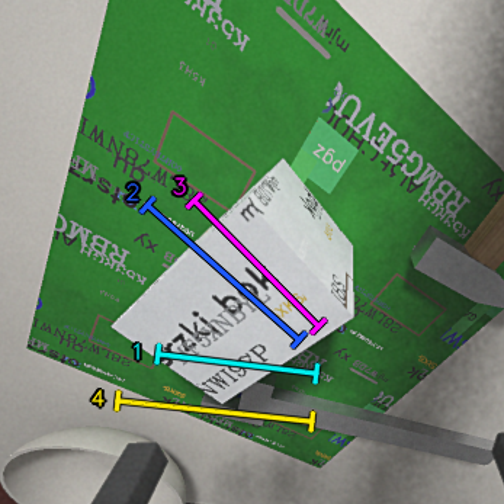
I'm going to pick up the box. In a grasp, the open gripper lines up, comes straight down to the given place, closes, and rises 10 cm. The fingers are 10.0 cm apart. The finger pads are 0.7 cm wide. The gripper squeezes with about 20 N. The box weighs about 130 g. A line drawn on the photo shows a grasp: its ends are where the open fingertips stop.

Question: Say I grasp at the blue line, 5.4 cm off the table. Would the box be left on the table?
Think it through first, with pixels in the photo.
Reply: Open fingertips: [147, 205] and [299, 339]
Way in: clear.
The fingers overlap it by 3.5 cm from their tips.
Width at the pads: 6.4 cm
Once gripped, the pads press on it head-on.
Weight: about 130 g
Center of mass: [253, 278], 0.5 cm horizontally from the middle of where it's gripped
The pads can hold that.
Answer: No.
